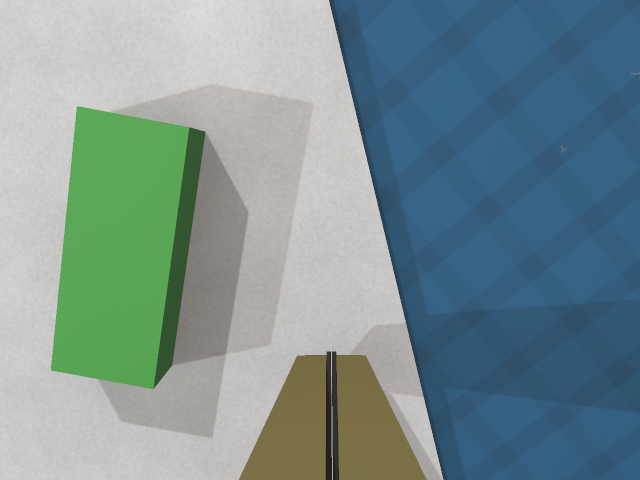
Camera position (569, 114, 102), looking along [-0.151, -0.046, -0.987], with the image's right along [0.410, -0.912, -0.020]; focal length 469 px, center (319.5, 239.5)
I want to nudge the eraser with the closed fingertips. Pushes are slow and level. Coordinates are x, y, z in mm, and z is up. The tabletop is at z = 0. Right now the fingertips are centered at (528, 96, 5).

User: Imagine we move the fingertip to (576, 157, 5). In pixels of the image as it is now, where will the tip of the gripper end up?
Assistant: (151, 45)

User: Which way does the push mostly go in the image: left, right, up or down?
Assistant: up

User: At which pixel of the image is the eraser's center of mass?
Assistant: (129, 249)

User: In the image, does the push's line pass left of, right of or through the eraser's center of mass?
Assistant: Right of it

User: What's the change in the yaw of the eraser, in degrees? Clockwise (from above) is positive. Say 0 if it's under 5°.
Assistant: -26

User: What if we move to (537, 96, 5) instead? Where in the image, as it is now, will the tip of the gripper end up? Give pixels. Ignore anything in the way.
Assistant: (347, 338)
